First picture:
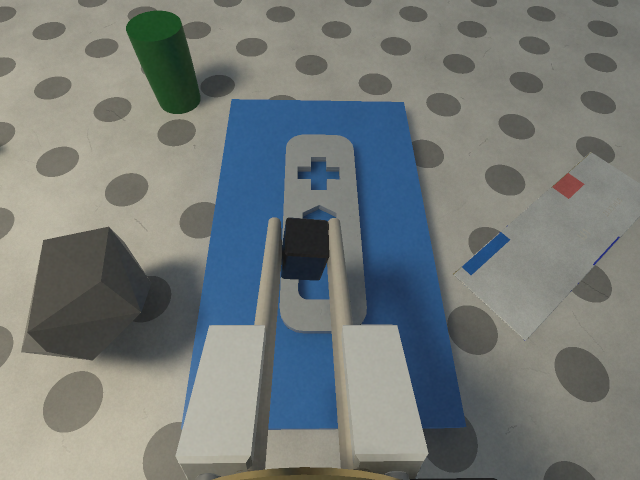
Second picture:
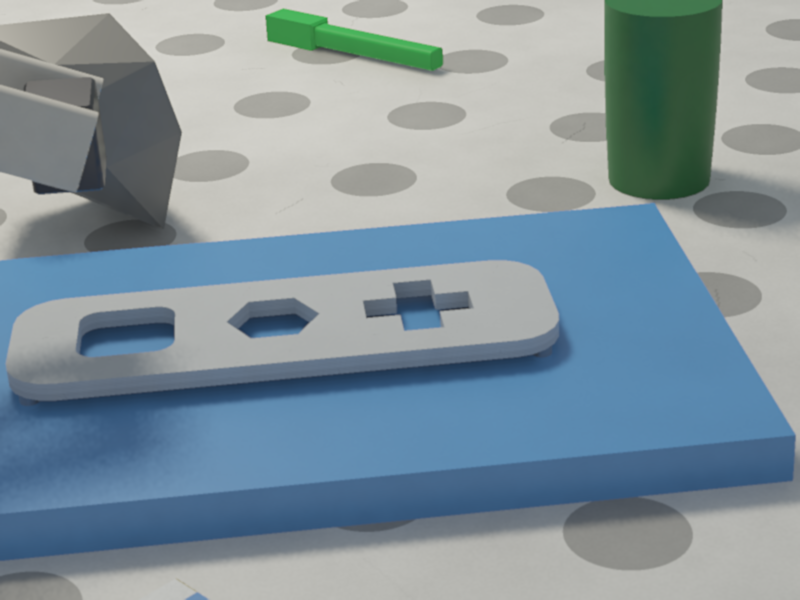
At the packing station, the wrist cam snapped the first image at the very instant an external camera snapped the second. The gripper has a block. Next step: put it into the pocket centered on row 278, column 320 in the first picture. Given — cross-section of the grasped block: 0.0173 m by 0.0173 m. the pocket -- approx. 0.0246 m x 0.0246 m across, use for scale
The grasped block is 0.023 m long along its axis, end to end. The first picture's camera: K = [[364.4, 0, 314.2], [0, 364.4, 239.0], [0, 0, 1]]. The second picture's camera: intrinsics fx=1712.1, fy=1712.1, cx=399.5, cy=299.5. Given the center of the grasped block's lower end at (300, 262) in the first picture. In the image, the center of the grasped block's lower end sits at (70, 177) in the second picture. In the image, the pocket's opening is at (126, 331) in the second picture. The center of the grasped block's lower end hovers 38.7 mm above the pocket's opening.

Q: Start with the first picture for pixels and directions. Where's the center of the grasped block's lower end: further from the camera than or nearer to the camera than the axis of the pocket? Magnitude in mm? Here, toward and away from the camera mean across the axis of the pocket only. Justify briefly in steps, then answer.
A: The first picture: leading end at (300, 262), pocket at (320, 278)
The second picture: leading end at (70, 177), pocket at (126, 331)
Let g be the gap along the axis, d the offset away from the first picture's camera, and s the offset to the right in the first picture
s ≈ -10.1 mm
In the first picture it looks 5.9 mm out along the axis: 0.4 g + 0.91 d + 0.06 s = 5.9
In the second picture it looks 39.6 mm out along the axis: 0.89 g - 0.07 d - 0.45 s = 39.6
Solving: g = 38.6 mm, d = -9.8 mm
So: nearer, 9.8 mm
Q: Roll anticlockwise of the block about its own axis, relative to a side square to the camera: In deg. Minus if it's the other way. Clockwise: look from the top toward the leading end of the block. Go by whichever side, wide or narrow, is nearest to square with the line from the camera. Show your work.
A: Across its leading end, its midline runs from (283, 261) to (318, 263)
Square to the camera, that would run from (283, 258) to (318, 266)
So it's rolled about 13° anticlockwise
So: 13
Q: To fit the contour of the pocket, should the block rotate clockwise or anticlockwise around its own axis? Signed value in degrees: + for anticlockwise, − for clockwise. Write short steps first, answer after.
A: Across its leading end, its midline runs from (283, 261) to (318, 263)
Matched to the pocket, that would run from (283, 261) to (318, 263)
So it's rolled about 0°
So: 0
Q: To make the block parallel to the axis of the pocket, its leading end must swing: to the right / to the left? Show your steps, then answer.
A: Leading end at (300, 262)
20 mm back along its center line: (306, 240)
If it were straight, that would be at (300, 240)
The difference has a component of 6.1 px to the right
At about 2.53 px/mm, that's 6.1 / 2.53 = 2.4 mm
Its top leans asin(2.4 / 20) = 7° that way, so its leading end points to the left
So: right
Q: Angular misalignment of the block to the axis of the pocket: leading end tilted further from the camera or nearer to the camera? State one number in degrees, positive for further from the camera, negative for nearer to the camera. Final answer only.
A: -1
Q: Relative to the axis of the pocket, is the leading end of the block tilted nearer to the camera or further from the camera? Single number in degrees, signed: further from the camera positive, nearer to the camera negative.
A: -1
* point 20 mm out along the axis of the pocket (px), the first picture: (322, 262)
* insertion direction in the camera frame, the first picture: [-0.03, 0.50, 0.87]
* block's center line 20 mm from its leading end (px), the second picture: (59, 104)
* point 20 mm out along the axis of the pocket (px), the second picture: (116, 259)
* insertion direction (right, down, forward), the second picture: [0.05, 0.89, 0.45]
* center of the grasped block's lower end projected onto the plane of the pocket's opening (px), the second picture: (90, 315)
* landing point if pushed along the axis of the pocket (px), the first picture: (301, 294)
